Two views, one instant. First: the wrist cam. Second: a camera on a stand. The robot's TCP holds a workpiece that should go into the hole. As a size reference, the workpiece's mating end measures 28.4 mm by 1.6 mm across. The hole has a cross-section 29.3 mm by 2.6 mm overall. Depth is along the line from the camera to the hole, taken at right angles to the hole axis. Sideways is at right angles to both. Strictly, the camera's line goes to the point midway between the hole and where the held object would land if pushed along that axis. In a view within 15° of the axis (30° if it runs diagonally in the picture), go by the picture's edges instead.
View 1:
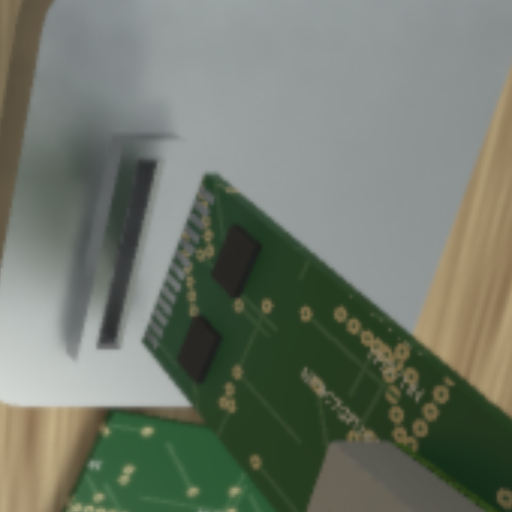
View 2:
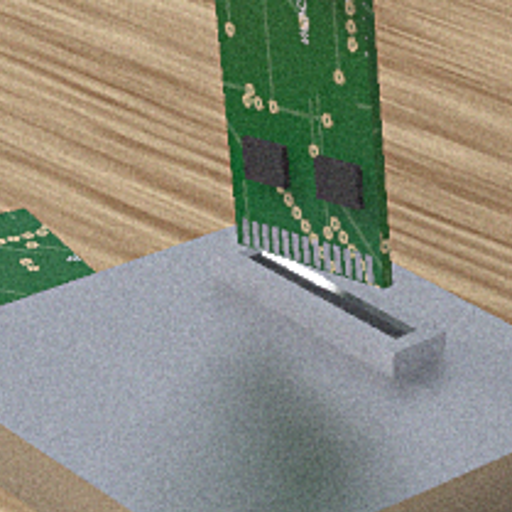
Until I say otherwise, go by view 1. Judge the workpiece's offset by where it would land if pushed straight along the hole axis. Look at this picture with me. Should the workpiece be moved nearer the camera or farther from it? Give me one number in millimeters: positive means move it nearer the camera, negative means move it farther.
+2.3 mm
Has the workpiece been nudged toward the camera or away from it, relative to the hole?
Away from it
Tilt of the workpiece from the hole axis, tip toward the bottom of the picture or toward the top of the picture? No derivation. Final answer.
up
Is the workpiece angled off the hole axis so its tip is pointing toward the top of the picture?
yes
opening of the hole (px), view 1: [129, 257]
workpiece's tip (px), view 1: [176, 261]
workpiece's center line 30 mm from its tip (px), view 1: [304, 395]
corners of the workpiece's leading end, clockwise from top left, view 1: [203, 172], [215, 172], [151, 341], [140, 341]
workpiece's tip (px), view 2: [313, 265]
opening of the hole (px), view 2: [326, 290]
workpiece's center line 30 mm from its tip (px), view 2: [294, 30]
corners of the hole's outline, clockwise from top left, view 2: [245, 252], [260, 247], [410, 329], [395, 335]
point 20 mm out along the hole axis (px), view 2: [331, 146]
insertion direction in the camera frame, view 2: [-0.04, 0.82, 0.57]
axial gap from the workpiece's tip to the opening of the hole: 5.3 mm
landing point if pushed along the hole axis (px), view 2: [312, 302]
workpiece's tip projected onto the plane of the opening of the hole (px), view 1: [156, 247]
